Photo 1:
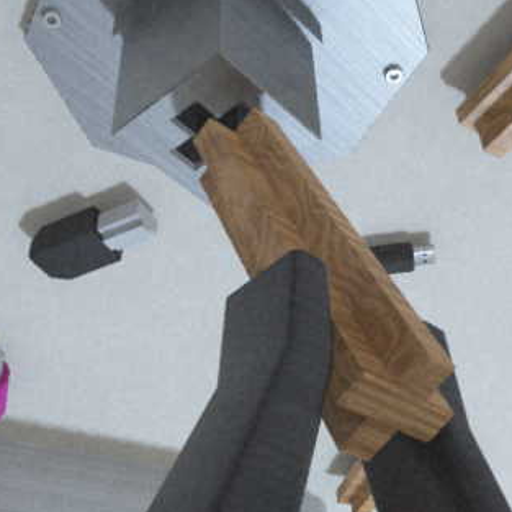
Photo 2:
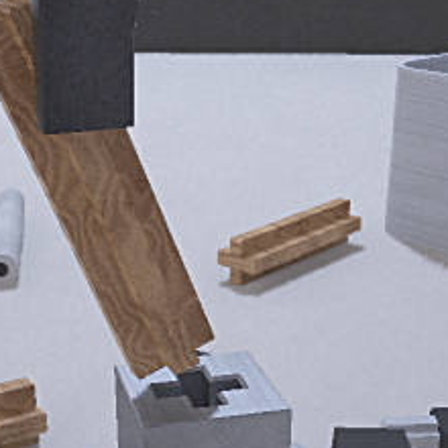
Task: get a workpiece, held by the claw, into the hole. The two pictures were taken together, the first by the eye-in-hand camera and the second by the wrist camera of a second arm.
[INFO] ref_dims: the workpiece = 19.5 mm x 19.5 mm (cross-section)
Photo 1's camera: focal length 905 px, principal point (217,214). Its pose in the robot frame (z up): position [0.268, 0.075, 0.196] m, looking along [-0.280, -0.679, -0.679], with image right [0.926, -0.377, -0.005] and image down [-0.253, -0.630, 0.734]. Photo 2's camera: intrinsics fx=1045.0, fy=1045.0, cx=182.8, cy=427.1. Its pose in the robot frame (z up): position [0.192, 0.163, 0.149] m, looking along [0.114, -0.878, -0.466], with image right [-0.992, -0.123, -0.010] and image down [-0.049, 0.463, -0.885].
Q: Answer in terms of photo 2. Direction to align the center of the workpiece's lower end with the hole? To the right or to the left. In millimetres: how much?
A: 5.7 mm right

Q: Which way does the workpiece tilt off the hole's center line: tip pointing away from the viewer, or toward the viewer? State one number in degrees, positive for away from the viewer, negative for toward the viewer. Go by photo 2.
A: +5

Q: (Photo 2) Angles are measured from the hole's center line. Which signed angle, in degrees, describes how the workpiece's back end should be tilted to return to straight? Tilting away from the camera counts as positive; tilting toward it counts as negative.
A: +5°

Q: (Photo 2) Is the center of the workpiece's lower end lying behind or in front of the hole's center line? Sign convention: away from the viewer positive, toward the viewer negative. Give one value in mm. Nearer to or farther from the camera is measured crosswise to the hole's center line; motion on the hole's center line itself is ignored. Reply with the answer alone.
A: -1.8

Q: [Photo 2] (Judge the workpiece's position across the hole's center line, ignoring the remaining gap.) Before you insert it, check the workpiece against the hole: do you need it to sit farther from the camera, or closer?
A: Farther

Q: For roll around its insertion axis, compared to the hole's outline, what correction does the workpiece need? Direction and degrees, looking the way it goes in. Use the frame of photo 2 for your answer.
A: Clockwise 7°

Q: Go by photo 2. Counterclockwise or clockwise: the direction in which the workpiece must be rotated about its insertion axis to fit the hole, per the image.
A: clockwise
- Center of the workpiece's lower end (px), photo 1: (235,148)
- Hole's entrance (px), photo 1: (216,137)
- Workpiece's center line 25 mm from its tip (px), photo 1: (273,210)
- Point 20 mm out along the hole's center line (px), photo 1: (216,203)
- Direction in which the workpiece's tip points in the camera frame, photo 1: [-0.27, -0.52, 0.81]
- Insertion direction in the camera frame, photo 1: [0.01, -0.73, 0.68]
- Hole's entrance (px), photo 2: (199,385)
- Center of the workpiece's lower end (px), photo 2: (173,356)
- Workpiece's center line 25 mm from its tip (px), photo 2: (129,258)
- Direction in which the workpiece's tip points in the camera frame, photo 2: [0.37, 0.78, 0.50]
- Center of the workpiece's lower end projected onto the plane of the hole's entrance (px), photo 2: (173,389)
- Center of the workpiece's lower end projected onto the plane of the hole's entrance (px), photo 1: (235,123)
